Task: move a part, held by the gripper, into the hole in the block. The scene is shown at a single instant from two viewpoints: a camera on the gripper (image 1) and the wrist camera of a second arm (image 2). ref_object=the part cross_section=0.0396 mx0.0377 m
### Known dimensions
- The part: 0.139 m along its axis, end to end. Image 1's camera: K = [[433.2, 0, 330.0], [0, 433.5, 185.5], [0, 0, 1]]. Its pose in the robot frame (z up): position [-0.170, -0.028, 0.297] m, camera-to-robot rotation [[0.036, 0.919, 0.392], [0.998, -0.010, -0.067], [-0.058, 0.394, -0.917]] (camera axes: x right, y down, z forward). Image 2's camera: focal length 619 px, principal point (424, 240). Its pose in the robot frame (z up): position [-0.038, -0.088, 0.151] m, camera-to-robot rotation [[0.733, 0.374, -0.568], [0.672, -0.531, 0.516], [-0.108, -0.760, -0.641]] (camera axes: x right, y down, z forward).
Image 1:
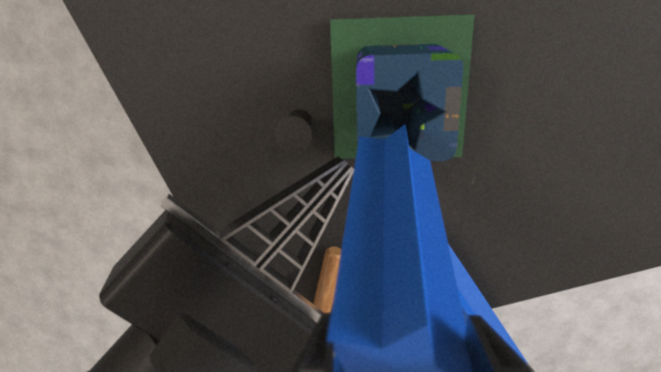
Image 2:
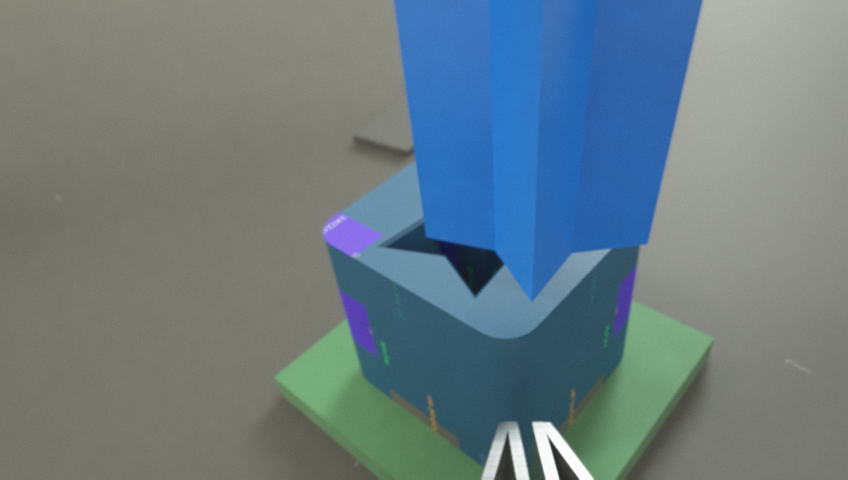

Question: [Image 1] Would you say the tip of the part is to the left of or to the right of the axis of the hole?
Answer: left
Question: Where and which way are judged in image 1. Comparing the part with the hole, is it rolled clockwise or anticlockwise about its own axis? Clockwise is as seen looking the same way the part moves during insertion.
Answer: clockwise
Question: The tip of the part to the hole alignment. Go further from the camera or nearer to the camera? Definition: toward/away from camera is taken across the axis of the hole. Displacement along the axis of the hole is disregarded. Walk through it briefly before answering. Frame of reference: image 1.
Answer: Image 1: tip at (390, 159), hole at (403, 113)
Image 2: tip at (534, 216), hole at (479, 224)
Let g be the gap along the axis, d the offset away from image 1's camera, and s the offset to the right in image 1
s ≈ -13.3 mm
In image 1 it looks 19.6 mm out along the axis: 0.26 g + 0.96 d + 0.1 s = 19.6
In image 2 it looks 0.9 mm out along the axis: 0.78 g - 0.26 d + 0.57 s = 0.9
Solving: g = 16.6 mm, d = 17.3 mm
Answer: nearer
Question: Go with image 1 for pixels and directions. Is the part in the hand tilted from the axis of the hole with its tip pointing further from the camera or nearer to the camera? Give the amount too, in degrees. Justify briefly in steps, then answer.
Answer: Tip at (390, 159)
50 mm back along its center line: (391, 205)
If it were straight, that would be at (398, 198)
The difference has a component of 5.1 px further from the camera
At about 2.11 px/mm, that's 5.1 / 2.11 = 2.4 mm
Its rear end leans asin(2.4 / 50) = 3° that way, so its tip points nearer to the camera
Answer: 3° nearer
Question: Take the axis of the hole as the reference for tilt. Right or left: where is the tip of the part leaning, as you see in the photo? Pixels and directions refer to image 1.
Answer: right
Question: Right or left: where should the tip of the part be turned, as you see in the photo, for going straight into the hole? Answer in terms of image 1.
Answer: left
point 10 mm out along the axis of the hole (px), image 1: (405, 117)
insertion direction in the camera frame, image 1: [0.06, -0.39, 0.92]
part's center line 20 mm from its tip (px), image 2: (537, 128)
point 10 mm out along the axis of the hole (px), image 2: (477, 189)
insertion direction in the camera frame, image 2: [0.11, 0.76, 0.64]
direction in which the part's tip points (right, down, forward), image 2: [0.10, 0.70, 0.71]
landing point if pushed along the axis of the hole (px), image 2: (533, 279)
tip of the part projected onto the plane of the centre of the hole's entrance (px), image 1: (388, 149)
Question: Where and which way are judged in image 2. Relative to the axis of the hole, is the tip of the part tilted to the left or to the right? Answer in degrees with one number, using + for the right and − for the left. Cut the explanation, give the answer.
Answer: -1
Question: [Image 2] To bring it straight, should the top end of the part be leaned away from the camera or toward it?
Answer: Lean it 5 degrees away from the camera.
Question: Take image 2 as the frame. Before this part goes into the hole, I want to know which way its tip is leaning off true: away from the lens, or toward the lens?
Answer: Away from the lens
